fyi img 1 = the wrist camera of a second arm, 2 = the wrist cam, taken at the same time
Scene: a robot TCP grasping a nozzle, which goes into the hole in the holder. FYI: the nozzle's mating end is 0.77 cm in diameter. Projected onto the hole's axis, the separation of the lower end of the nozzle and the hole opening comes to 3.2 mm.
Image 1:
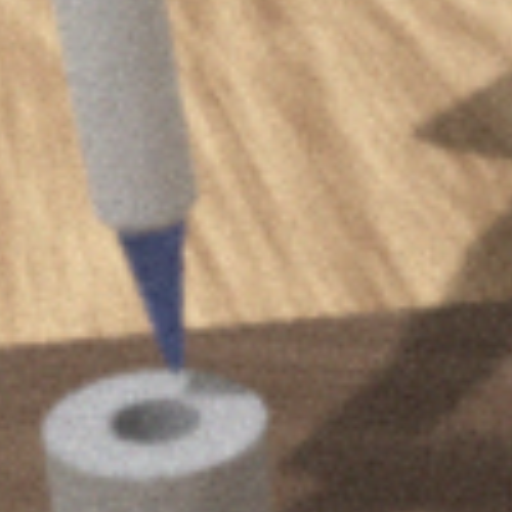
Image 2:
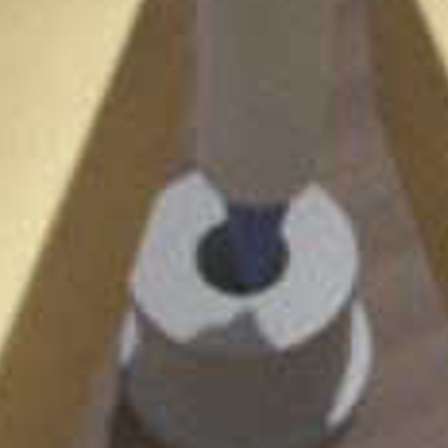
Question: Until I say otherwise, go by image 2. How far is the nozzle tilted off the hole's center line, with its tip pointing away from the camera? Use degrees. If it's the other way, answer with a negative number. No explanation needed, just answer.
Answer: -5
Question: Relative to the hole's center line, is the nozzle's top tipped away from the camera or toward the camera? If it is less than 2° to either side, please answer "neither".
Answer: away
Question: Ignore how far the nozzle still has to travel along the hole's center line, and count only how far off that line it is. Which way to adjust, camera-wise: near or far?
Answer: Far.
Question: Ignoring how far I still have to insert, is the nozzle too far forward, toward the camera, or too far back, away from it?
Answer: It's too far forward.
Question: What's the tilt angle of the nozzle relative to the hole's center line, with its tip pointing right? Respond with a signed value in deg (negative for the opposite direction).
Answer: -3
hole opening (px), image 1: (154, 421)
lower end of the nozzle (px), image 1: (176, 369)
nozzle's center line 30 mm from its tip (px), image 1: (127, 101)
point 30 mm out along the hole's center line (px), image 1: (133, 144)
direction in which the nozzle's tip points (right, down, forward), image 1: [0.12, 0.87, 0.47]
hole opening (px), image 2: (241, 256)
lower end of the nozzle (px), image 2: (252, 286)
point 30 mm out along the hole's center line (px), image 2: (234, 74)
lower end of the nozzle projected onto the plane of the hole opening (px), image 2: (253, 302)
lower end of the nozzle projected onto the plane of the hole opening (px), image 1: (178, 396)
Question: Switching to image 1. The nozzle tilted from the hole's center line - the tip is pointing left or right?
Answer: right
